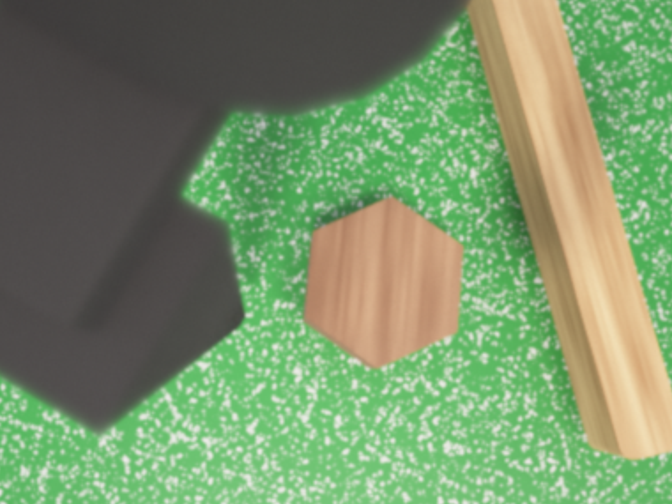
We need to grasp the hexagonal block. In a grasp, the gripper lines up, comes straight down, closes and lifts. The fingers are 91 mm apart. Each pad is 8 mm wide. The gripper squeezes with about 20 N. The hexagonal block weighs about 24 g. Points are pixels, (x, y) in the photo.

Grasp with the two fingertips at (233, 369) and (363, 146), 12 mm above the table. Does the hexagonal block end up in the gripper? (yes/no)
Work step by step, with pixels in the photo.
Way in: clear.
The fingers overlap it by 6 mm from their tips.
They only catch its edge, so the first finger pushes it aside.
Answer: no
